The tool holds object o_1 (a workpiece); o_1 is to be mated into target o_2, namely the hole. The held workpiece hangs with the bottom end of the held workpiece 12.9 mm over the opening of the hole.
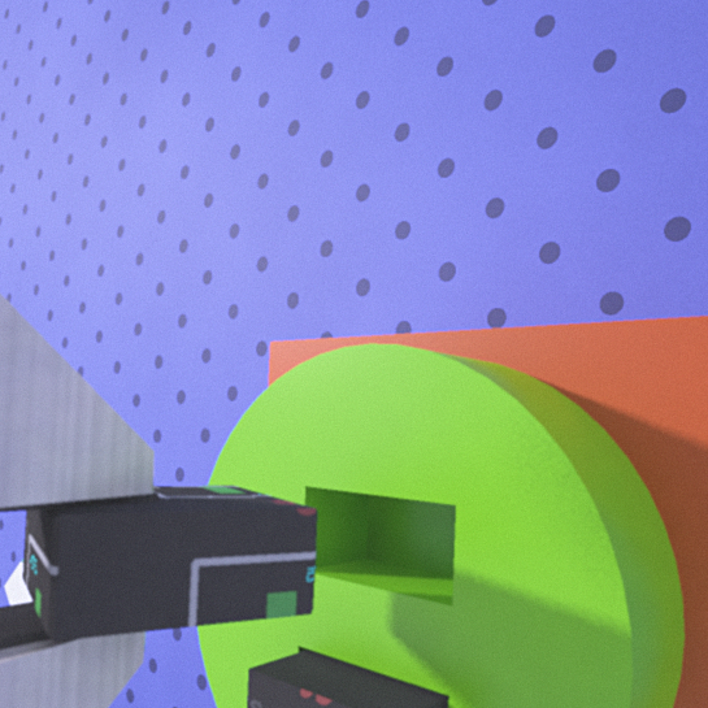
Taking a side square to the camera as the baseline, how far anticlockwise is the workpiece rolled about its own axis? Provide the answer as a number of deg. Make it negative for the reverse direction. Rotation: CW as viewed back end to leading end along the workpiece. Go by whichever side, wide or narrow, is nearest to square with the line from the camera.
-10.8
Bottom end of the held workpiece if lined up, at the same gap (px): (287, 554)
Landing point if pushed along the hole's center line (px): (356, 529)
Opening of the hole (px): (372, 540)

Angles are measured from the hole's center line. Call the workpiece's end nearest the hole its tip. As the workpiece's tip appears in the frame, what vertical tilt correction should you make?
Tip tilted up

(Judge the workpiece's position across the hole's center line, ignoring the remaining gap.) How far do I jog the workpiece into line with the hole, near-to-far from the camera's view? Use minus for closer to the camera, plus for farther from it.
-1.9 mm

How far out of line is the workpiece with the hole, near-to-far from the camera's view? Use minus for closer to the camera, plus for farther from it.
+1.9 mm
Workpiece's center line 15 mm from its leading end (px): (107, 549)

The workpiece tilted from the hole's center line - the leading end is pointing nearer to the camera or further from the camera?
Nearer

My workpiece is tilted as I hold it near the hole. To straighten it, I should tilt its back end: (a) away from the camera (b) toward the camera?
b
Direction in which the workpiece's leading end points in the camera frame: [0.88, 0.05, 0.47]
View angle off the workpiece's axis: 66.0 degrees
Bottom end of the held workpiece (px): (271, 541)

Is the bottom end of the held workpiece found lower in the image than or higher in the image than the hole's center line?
Higher

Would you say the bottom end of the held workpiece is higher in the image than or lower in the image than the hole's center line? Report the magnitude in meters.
0.0014 m higher
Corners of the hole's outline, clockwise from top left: (305, 485), (456, 505), (452, 606), (301, 570)
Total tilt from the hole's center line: 20.5 degrees
